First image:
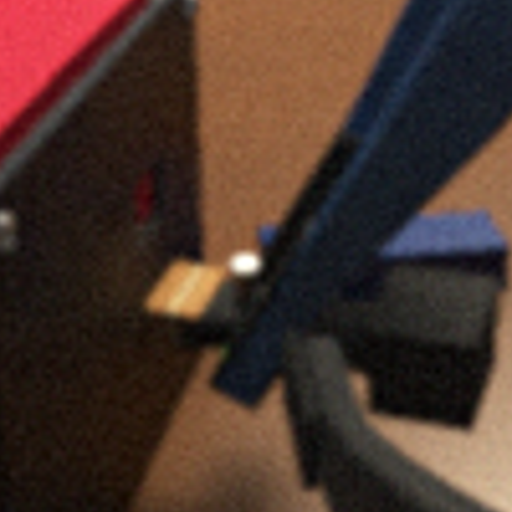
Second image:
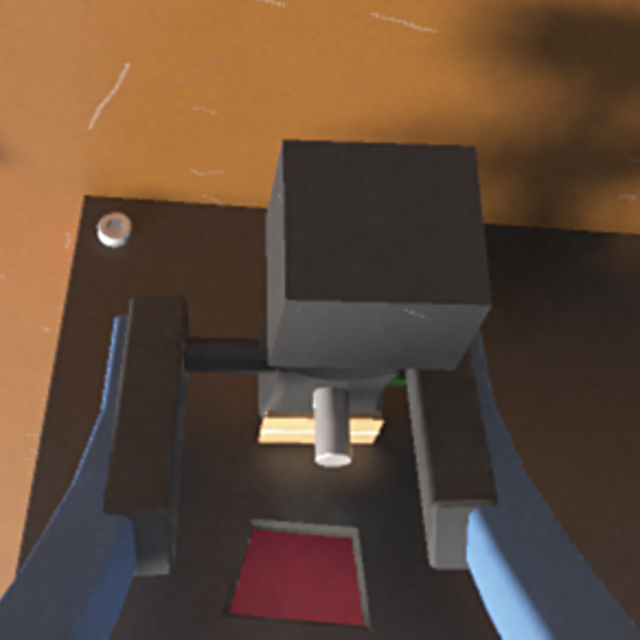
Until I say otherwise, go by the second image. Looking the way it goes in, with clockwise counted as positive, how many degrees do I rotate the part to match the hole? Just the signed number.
+6

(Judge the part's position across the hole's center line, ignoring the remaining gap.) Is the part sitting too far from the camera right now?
Yes

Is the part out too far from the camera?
Yes

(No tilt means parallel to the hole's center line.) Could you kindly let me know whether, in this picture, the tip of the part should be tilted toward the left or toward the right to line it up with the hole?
The tip should be tilted toward the right.

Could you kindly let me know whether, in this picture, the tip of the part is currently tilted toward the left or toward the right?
The tip is tilted toward the left.

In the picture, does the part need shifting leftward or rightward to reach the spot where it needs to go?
It needs shifting leftward.

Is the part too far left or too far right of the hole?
right

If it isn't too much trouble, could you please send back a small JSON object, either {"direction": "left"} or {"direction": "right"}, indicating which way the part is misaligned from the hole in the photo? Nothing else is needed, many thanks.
{"direction": "right"}
